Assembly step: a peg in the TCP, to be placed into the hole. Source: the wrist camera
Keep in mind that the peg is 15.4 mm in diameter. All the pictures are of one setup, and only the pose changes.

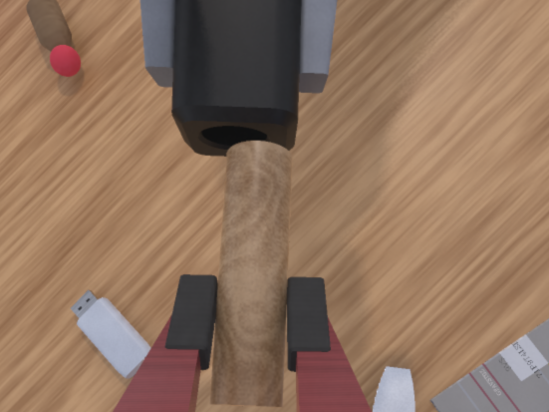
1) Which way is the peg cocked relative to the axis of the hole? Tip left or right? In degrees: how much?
Right, 2°
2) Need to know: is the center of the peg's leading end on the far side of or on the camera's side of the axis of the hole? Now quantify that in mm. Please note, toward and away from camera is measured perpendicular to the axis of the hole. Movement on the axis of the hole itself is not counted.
Camera's side, 3.8 mm
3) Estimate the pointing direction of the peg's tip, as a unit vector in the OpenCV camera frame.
[0.04, -0.98, 0.21]

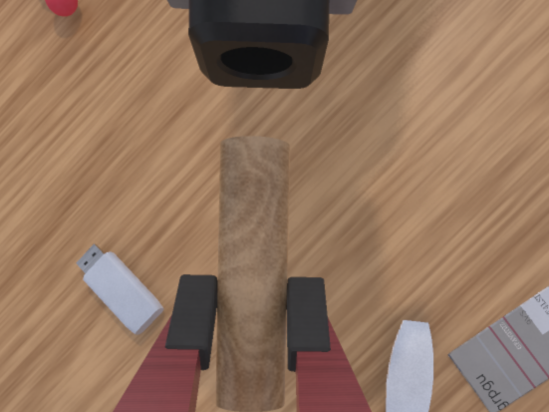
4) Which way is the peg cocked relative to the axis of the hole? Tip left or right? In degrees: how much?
0°
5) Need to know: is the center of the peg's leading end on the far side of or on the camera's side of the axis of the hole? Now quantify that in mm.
0.0 mm
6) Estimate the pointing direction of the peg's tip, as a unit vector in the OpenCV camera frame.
[0.02, -1.00, -0.03]

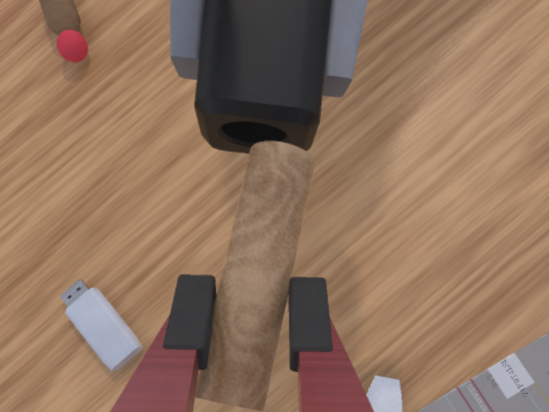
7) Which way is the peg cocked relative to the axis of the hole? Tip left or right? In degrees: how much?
Right, 7°
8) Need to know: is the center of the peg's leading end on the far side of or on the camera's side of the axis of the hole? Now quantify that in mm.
Camera's side, 4.4 mm
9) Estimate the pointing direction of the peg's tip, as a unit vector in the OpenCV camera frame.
[0.20, -0.96, 0.18]

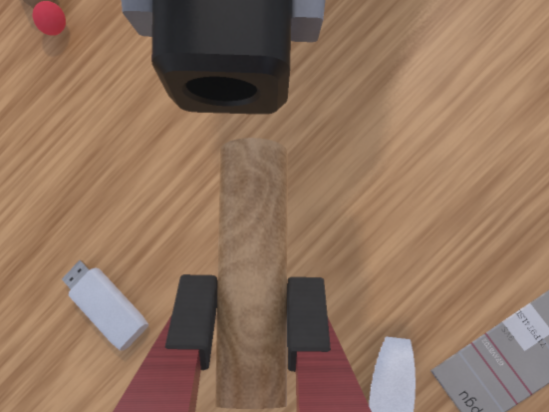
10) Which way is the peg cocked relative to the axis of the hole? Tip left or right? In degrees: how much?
0°
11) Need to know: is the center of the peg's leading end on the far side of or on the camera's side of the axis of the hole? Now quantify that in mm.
Far side, 2.7 mm
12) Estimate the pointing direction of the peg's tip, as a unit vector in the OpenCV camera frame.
[0.00, -0.99, 0.12]

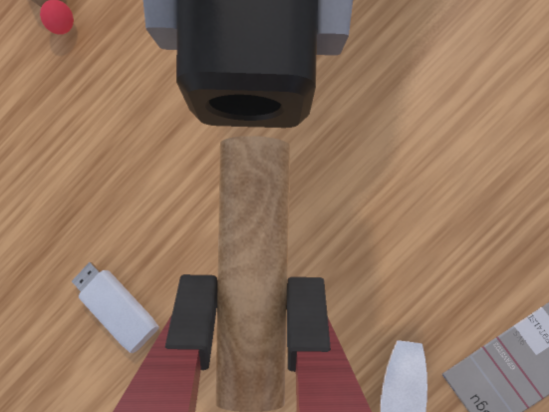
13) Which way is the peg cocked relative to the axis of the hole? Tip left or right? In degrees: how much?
0°
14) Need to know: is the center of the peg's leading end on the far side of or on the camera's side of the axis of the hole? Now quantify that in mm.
Camera's side, 0.5 mm
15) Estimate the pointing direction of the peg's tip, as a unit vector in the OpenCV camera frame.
[0.02, -1.00, -0.03]

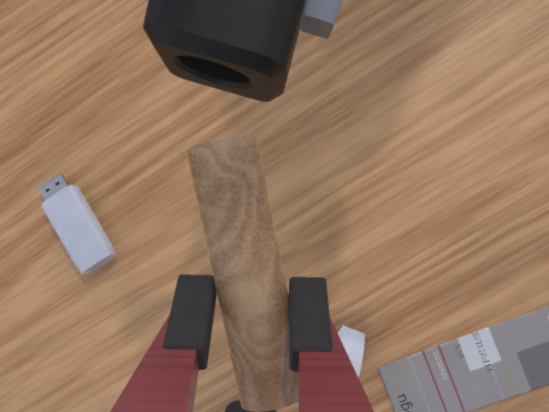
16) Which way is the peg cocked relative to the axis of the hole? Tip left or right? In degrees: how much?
Left, 26°
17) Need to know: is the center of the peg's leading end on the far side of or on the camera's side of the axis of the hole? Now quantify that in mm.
Camera's side, 1.0 mm
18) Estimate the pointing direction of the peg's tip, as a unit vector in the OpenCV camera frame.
[-0.19, -0.97, -0.14]

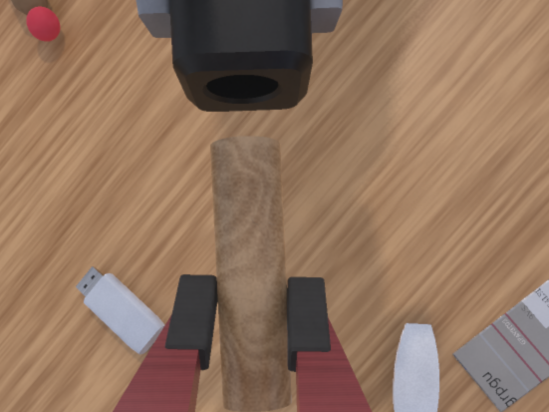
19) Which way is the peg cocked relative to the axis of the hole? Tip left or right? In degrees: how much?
0°
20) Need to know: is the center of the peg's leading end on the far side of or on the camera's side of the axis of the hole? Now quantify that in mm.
0.0 mm
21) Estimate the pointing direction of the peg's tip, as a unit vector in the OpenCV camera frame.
[-0.05, -1.00, -0.03]

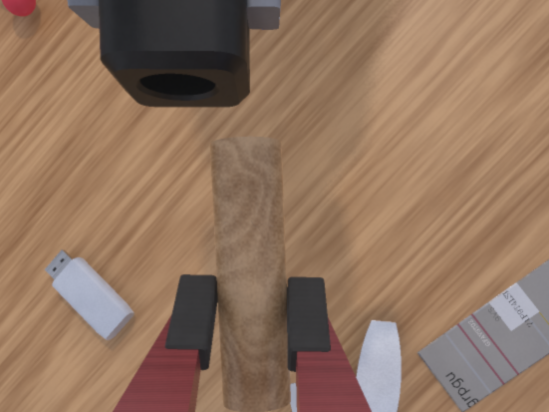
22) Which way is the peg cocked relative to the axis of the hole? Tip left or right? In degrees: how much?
Left, 2°
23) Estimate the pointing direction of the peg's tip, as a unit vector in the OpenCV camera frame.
[-0.04, -0.99, -0.11]
